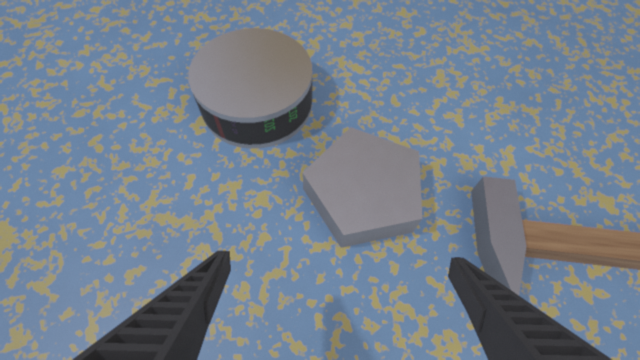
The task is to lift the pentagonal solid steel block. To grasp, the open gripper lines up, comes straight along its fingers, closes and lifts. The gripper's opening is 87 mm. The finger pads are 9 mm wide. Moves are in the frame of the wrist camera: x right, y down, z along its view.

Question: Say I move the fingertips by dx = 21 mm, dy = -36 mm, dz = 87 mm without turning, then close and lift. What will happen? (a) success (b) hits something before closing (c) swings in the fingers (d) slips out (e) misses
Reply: a
